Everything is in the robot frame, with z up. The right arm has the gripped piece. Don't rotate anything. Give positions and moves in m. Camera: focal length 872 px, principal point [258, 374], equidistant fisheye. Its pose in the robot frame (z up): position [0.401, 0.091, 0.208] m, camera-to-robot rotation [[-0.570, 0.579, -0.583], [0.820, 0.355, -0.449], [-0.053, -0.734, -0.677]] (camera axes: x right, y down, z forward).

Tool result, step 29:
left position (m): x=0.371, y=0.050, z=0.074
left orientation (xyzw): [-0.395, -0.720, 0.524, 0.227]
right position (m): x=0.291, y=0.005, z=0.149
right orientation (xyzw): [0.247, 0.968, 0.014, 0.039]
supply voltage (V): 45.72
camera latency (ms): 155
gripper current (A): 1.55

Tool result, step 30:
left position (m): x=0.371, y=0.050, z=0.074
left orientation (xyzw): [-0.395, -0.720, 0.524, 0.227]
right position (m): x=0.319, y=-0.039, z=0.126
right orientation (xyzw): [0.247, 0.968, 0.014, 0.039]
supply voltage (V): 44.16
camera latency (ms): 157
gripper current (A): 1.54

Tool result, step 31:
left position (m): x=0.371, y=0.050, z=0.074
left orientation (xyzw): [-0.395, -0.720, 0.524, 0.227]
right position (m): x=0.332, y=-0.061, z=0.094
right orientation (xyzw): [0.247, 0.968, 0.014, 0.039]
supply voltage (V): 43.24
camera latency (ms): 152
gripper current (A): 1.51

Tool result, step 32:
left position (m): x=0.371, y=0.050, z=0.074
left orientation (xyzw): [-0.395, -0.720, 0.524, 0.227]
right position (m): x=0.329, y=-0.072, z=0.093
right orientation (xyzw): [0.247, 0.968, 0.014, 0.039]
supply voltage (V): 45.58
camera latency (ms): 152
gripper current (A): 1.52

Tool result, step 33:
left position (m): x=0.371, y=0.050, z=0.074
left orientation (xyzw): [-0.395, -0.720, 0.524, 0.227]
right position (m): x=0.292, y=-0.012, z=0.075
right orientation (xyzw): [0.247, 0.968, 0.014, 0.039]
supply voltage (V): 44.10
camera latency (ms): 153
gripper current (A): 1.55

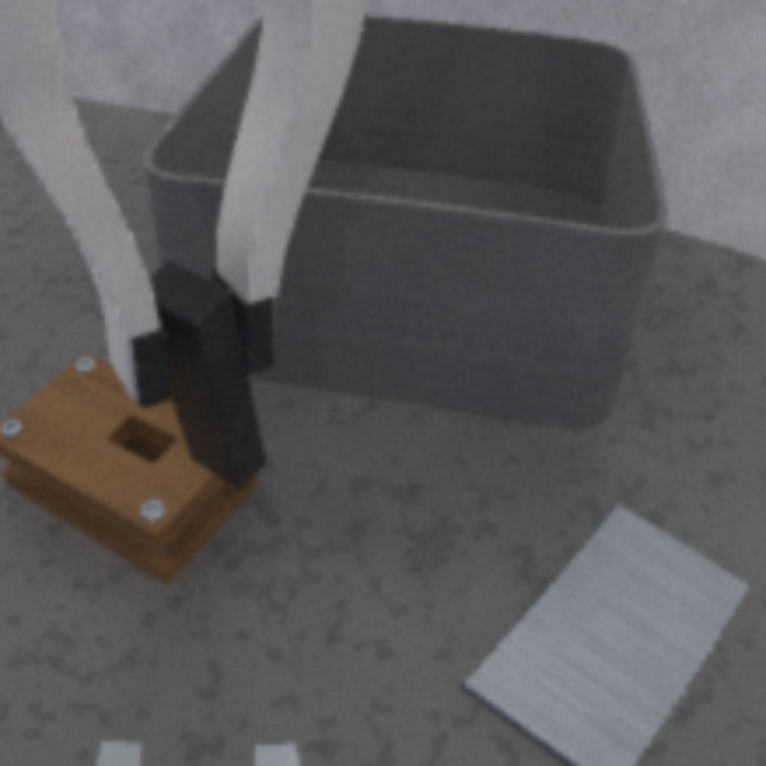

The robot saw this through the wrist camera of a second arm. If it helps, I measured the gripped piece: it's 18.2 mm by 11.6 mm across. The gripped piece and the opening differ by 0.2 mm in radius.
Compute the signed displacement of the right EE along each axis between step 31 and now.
x=-0.040, y=0.049, z=-0.019

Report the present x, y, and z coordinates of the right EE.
x=0.292, y=-0.012, z=0.075
